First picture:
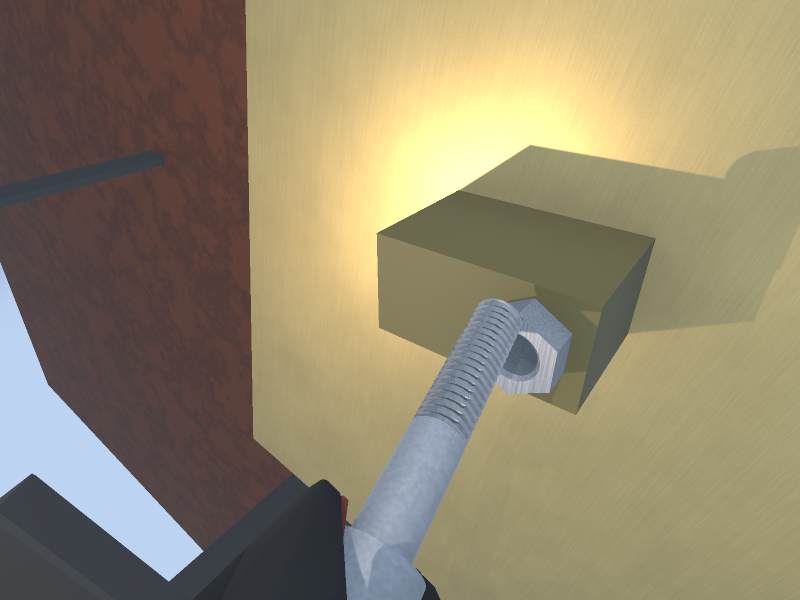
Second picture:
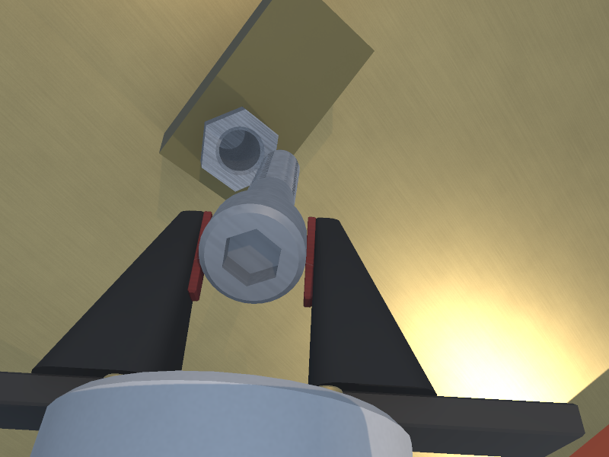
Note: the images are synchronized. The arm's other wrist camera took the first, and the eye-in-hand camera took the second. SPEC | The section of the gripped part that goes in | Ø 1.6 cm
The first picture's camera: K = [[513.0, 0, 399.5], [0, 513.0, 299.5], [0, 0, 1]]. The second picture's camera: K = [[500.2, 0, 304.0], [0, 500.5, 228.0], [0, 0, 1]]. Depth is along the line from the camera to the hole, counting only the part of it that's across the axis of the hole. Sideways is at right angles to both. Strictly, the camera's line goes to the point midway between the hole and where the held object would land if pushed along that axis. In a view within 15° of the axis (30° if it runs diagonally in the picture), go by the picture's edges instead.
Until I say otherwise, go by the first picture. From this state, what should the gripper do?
Tilt the gripped part's rear end 13° left and 5° closer to the camera, pivoting on its leading end. Shift the gripped part 12.0 mm right and 12.2 mm farther from the camera. Then push it straight in.
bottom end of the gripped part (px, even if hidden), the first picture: (498, 316)
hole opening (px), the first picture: (512, 356)
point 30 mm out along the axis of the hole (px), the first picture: (466, 405)
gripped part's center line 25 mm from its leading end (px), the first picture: (470, 371)
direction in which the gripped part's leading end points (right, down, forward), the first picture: [0.45, -0.62, 0.64]
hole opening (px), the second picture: (240, 151)
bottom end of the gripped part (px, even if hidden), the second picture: (280, 168)
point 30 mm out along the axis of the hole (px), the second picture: (249, 165)
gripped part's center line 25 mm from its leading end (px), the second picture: (275, 182)
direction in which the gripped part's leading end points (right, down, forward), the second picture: [0.02, -0.32, 0.95]
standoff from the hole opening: 4.2 mm
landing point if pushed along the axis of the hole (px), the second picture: (278, 166)
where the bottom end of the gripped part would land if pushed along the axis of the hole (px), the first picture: (504, 310)
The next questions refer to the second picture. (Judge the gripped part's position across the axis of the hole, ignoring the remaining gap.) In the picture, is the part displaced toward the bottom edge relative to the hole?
Yes
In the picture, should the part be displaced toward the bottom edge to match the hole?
No
